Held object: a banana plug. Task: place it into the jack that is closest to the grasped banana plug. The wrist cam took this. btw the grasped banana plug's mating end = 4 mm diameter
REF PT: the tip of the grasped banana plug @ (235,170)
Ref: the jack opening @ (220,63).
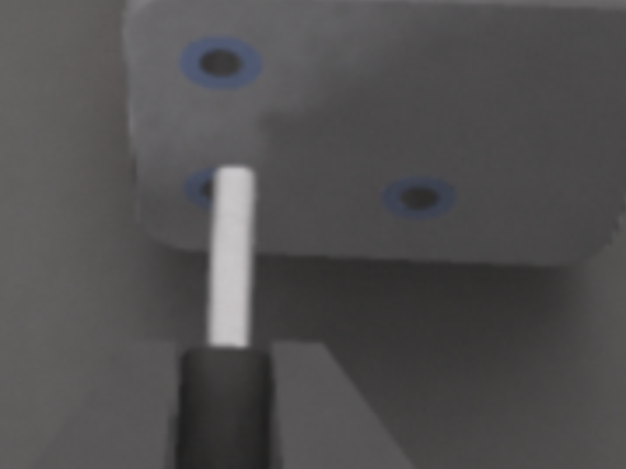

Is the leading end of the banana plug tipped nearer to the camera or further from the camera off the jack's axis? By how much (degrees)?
12.5° nearer
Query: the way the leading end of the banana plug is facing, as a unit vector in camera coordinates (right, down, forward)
[0.05, -0.90, 0.44]
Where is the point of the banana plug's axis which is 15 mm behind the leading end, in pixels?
(228,325)
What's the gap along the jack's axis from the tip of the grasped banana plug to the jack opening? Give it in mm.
12.9 mm
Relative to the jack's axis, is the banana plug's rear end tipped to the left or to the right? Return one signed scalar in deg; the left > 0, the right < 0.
-0.5
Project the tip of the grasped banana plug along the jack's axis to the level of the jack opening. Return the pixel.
(241,63)
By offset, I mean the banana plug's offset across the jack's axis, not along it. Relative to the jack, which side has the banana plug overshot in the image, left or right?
Right
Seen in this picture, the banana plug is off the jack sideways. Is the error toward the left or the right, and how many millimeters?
Toward the right, 2.0 mm
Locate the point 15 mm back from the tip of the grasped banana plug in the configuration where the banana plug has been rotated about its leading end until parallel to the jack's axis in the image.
(228,310)
